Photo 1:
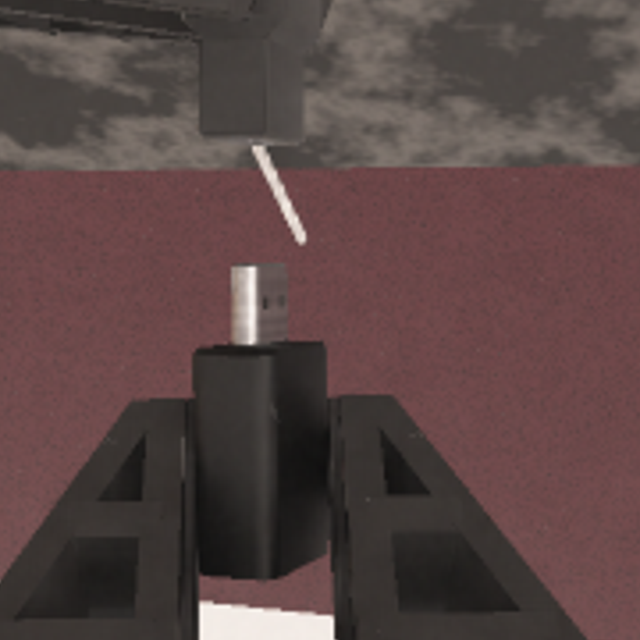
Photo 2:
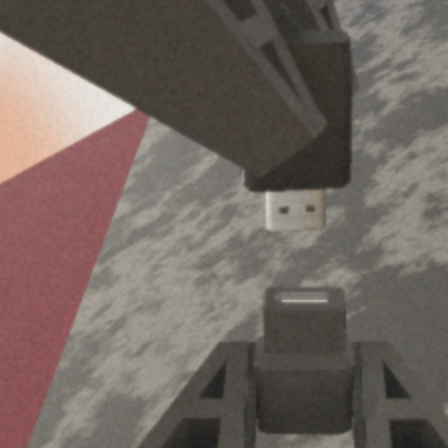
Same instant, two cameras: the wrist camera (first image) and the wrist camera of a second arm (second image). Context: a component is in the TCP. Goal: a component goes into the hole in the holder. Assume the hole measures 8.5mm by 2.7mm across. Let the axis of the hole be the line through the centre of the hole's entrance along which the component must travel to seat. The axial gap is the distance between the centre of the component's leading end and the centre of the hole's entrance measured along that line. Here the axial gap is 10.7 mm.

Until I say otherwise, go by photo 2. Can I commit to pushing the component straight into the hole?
Not yet. Tilt the component's rear end 3 degrees nearer to the camera, pivoting on its leading end. Turn it 6 degrees clockwise, as seen from its rear end. Move the component 1.1 mm to the right and 1.2 mm nearer to the camera. Then slide it straight in.

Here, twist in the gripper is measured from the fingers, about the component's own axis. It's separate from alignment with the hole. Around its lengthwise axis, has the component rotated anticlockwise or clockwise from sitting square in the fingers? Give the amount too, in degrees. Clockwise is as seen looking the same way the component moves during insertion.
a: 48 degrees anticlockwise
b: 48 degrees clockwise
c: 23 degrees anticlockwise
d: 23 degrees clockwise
c
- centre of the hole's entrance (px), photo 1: [252, 141]
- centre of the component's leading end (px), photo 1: [259, 263]
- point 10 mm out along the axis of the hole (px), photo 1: [250, 255]
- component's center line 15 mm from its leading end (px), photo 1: [263, 436]
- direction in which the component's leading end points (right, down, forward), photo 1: [-0.02, -1.00, 0.00]
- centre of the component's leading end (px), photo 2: [296, 227]
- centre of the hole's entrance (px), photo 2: [304, 296]
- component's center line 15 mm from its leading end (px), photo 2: [294, 123]
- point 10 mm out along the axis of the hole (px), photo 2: [304, 236]
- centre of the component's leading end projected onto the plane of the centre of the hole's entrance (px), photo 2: [297, 292]
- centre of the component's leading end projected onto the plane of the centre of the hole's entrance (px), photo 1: [261, 140]
